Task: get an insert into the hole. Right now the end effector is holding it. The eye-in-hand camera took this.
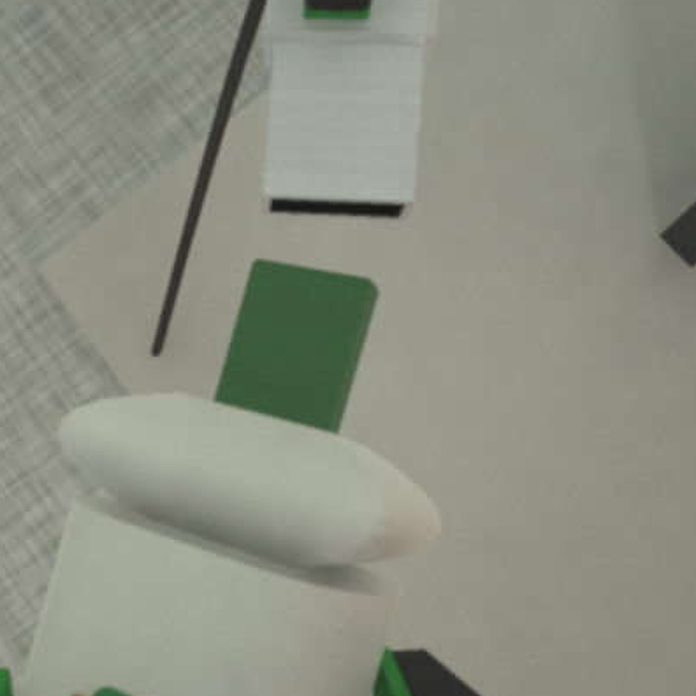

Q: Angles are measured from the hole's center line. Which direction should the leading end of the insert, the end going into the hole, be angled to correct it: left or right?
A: left

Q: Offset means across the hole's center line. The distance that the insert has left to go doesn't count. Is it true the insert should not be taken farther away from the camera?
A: No

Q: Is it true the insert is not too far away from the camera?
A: Yes

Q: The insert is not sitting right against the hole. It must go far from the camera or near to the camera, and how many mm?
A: Far from the camera, by 4.4 mm.

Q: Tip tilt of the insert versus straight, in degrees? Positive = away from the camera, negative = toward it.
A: -5°

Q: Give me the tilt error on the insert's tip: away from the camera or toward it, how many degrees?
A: Toward the camera, 5°

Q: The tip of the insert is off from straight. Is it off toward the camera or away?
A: toward

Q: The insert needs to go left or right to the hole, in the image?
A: Right

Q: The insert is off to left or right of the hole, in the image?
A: Left
